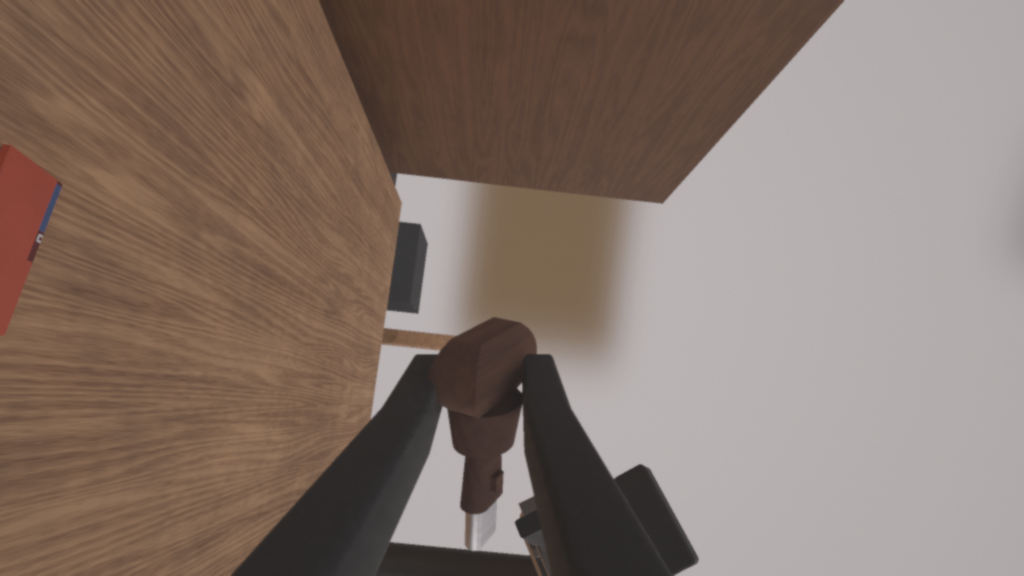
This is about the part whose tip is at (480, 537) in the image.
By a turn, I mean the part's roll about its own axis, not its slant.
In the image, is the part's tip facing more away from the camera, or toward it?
Away
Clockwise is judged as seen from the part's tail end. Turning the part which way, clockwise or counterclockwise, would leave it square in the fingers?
Counterclockwise
